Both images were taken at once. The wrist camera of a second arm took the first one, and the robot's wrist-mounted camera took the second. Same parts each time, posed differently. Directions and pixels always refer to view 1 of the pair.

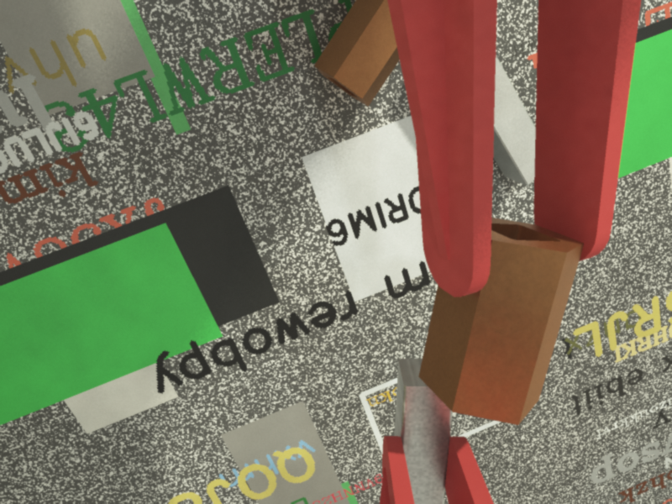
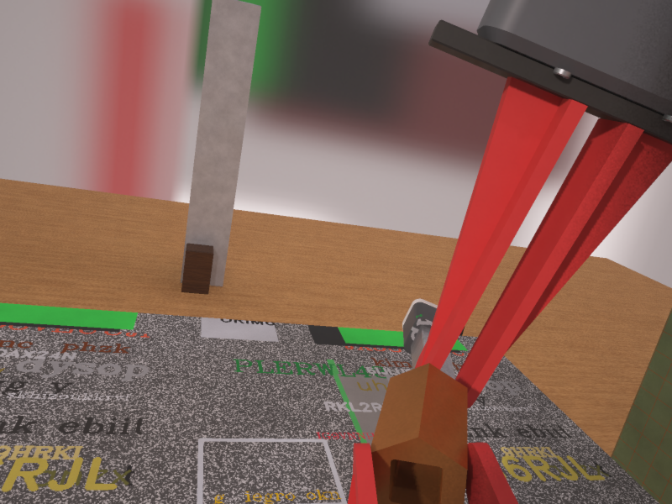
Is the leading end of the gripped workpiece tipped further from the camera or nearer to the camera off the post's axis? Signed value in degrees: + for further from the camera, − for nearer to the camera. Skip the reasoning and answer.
-5
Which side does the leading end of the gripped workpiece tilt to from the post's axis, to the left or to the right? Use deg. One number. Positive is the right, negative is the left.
-7
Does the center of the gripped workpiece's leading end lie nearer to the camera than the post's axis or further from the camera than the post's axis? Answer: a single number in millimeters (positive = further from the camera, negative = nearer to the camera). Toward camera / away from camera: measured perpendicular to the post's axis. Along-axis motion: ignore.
-7.2
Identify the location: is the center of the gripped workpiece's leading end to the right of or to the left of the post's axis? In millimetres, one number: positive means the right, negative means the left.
+12.8
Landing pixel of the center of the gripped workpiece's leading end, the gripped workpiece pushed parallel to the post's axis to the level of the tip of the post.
[477, 396]
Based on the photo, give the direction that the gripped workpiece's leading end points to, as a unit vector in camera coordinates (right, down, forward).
[-0.14, 0.95, 0.28]

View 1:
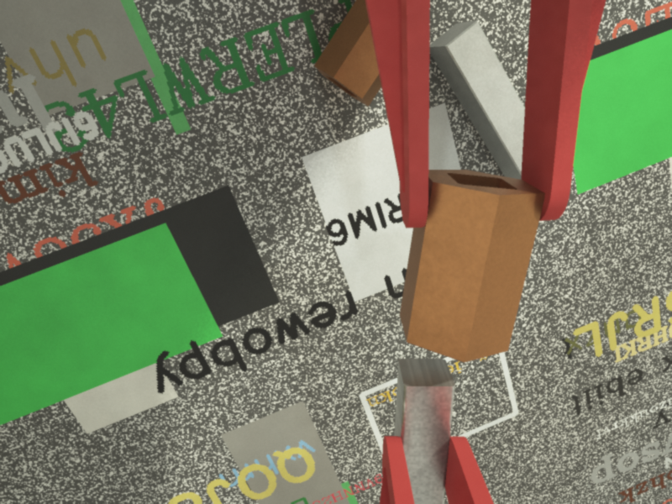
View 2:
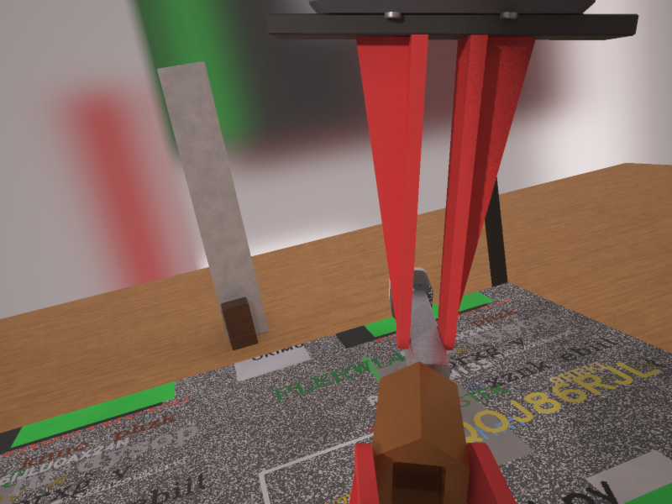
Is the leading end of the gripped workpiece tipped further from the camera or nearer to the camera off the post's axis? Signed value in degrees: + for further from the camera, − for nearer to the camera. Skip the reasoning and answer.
-1
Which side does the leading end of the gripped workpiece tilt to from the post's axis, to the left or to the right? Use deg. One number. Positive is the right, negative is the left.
-5
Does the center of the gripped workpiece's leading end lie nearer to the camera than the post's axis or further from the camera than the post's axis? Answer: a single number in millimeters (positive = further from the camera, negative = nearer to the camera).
+2.2
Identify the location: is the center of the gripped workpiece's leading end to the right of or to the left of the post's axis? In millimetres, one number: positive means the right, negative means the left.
+5.5
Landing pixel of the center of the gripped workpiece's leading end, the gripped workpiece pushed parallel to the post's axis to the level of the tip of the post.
[447, 370]
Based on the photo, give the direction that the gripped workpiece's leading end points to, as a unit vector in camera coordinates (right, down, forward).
[-0.10, 0.94, 0.33]

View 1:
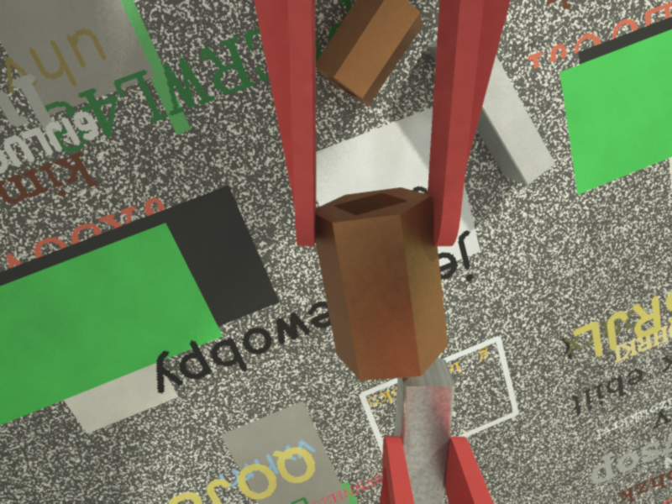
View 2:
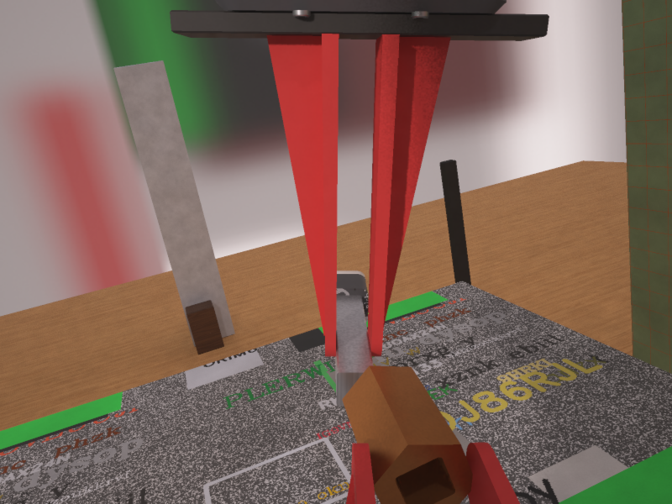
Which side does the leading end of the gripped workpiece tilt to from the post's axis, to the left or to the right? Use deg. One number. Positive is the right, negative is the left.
+10
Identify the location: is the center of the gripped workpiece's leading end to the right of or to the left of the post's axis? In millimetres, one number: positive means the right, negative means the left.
-8.9
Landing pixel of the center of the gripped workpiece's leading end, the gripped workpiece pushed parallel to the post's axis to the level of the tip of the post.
[390, 371]
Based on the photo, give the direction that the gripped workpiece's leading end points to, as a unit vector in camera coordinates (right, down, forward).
[0.16, 0.93, 0.32]

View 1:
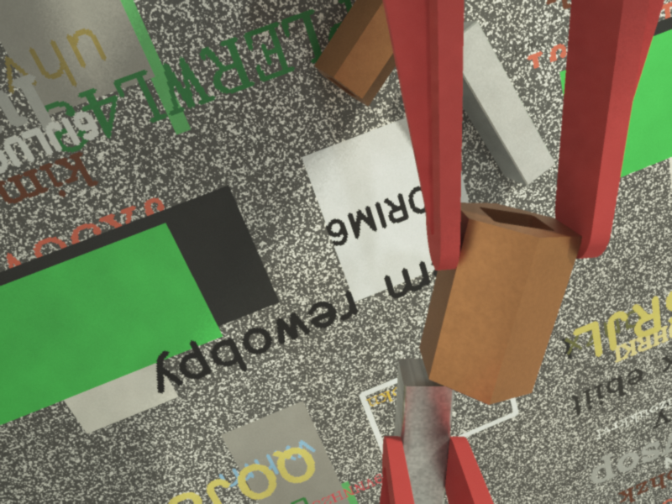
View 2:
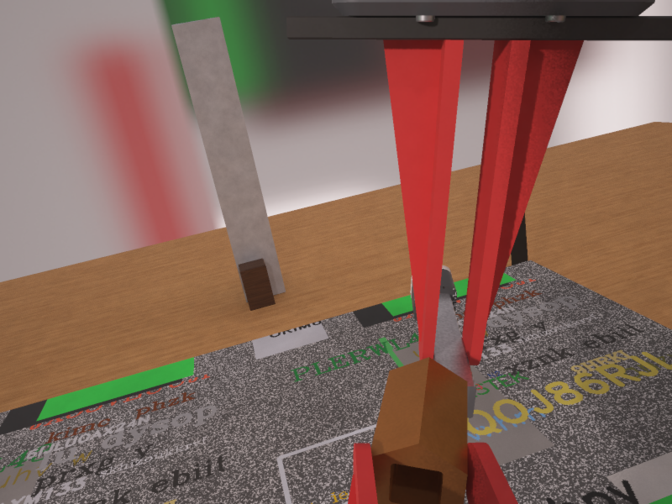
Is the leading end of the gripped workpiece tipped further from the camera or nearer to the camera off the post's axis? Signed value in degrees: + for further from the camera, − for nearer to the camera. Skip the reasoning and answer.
-3
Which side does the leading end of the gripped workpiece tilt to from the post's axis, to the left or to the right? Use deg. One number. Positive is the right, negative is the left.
-8
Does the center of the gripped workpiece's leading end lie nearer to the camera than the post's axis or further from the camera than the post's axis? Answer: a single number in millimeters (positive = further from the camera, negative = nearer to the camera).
-2.7
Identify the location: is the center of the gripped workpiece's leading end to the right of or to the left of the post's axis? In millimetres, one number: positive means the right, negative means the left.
+11.3
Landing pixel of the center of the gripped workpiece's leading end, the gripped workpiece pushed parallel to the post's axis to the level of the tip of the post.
[470, 384]
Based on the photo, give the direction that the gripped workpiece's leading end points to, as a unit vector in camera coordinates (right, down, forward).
[-0.16, 0.93, 0.32]
